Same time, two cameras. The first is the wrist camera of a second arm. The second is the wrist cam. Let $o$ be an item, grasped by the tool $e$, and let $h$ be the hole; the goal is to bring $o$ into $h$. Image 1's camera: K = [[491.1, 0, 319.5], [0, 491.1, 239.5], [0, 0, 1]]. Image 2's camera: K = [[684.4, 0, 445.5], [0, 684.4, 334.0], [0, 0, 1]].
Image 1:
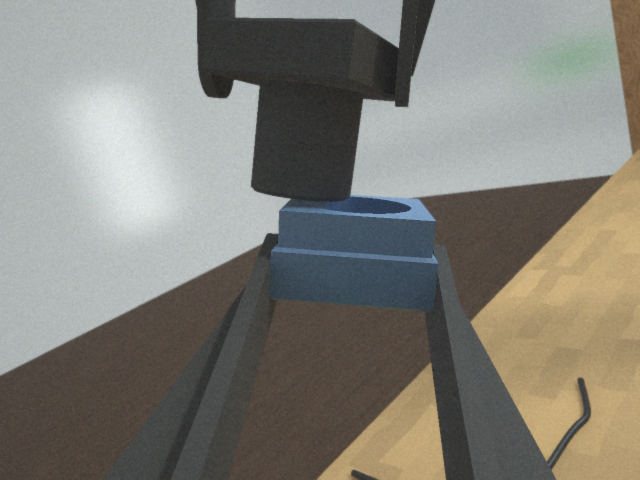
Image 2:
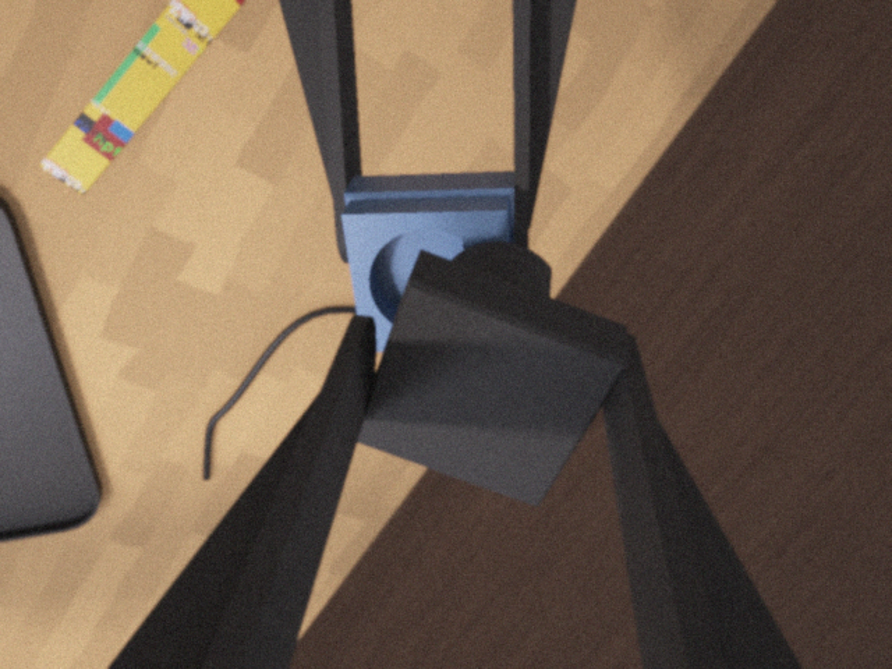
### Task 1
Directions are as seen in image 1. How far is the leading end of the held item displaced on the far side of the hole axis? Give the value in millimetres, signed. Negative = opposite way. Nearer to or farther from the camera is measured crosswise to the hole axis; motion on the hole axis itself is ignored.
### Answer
2.7
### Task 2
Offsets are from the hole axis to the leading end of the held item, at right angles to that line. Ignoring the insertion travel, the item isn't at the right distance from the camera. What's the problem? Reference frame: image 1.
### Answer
It's too far from the camera.
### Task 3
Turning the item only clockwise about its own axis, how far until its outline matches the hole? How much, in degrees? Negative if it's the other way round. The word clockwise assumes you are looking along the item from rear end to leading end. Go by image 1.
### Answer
-22
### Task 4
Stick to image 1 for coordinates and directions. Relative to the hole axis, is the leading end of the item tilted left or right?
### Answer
left
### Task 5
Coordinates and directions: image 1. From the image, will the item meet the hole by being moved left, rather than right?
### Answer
No
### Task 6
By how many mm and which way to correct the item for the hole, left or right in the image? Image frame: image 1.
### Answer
17.4 mm right
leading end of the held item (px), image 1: (298, 193)
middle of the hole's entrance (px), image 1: (357, 204)
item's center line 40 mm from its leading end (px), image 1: (314, 51)
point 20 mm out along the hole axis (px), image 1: (362, 134)
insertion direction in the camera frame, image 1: [-0.05, 0.97, 0.23]
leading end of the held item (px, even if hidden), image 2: (499, 295)
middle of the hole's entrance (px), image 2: (429, 286)
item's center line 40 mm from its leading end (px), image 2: (481, 395)
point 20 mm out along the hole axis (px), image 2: (419, 328)
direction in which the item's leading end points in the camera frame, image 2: [0.15, -0.55, 0.82]
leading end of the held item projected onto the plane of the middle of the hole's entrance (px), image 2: (499, 291)
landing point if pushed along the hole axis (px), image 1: (298, 199)
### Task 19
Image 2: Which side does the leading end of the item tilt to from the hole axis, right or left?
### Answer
right
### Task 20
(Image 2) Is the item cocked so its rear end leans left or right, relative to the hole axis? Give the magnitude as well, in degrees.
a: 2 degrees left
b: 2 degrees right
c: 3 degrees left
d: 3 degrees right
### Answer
c
